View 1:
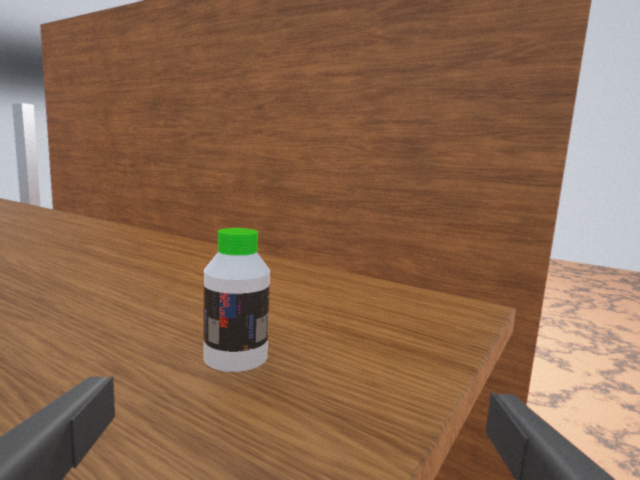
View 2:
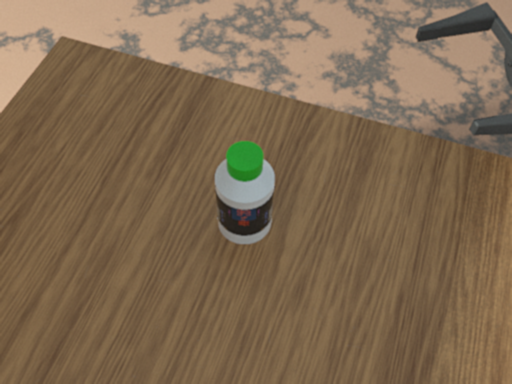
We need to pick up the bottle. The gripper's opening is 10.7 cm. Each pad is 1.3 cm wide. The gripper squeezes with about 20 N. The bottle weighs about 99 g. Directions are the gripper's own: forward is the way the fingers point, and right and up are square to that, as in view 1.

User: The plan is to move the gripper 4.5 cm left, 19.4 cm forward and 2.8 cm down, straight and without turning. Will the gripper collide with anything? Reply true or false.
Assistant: false

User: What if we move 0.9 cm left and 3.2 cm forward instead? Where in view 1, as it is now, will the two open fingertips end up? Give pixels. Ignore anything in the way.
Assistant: (130, 345) and (427, 358)

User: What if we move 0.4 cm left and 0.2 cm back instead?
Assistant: (95, 400) and (476, 415)

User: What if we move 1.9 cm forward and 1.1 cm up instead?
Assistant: (140, 333) and (468, 348)

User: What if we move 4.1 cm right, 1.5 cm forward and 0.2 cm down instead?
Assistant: (265, 381) and (592, 395)

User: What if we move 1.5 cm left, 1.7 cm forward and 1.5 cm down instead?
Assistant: (93, 408) and (416, 421)

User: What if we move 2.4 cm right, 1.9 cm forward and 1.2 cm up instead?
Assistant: (213, 334) and (541, 348)

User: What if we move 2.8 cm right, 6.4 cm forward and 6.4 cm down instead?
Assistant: (246, 449) and (476, 458)
